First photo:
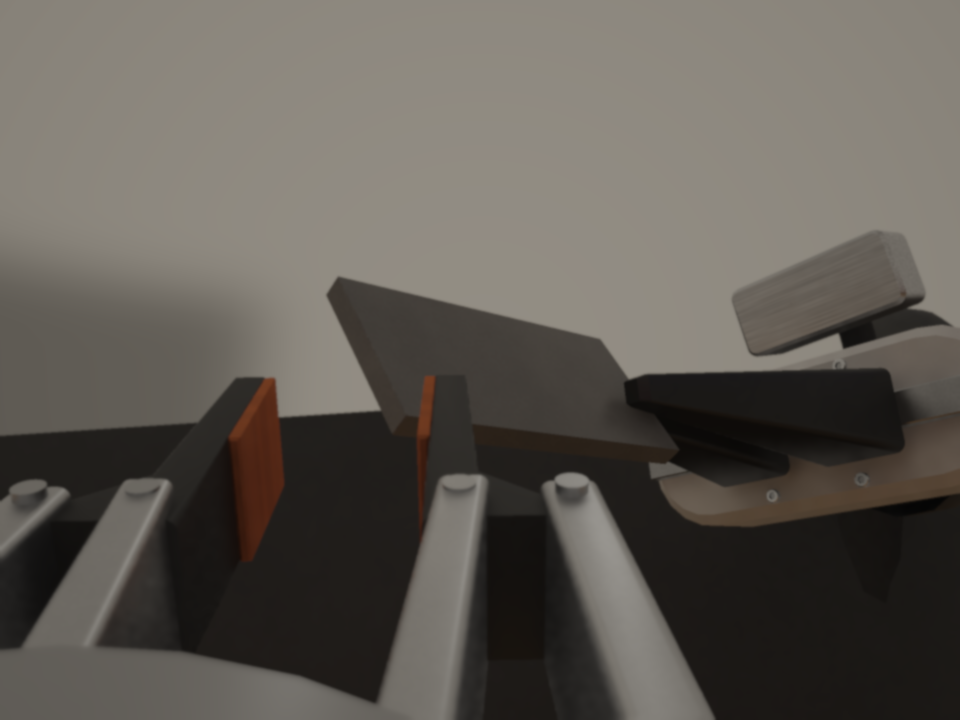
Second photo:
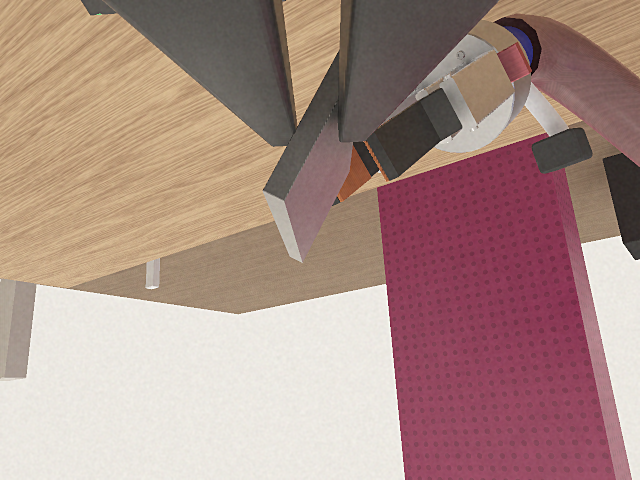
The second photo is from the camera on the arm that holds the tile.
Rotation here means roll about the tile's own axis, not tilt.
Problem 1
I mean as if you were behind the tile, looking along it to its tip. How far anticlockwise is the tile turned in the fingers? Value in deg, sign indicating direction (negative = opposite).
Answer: -30

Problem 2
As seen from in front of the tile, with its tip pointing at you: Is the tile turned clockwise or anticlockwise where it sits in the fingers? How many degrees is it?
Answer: Anticlockwise, 30°

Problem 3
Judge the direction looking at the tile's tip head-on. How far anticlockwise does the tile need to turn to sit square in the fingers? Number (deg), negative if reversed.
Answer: -30

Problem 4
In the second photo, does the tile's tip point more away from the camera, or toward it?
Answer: Away
